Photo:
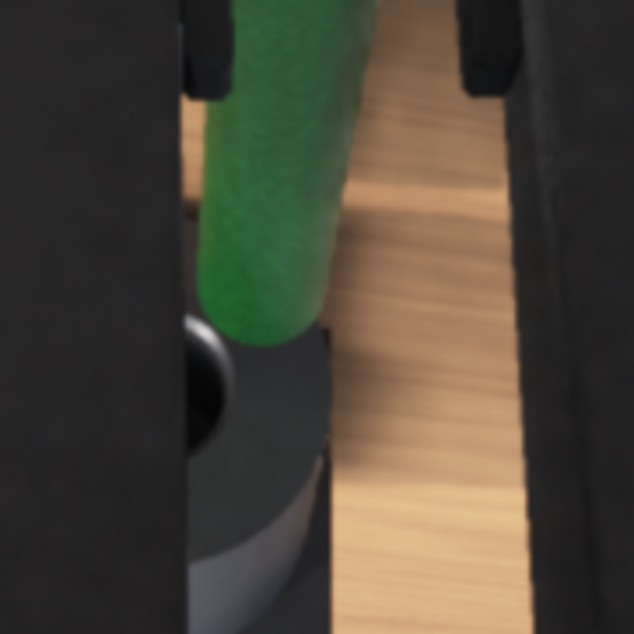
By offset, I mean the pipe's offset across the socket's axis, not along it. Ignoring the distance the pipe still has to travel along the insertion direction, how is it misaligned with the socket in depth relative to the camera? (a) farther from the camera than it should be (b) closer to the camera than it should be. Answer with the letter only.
a
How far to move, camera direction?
6 mm toward the camera.
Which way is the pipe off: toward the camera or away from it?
Away from the camera, 6 mm.
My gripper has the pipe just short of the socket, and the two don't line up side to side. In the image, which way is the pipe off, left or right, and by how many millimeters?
Right, 7 mm
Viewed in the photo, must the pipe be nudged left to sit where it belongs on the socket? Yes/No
Yes
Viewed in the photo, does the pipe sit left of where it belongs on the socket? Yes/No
No
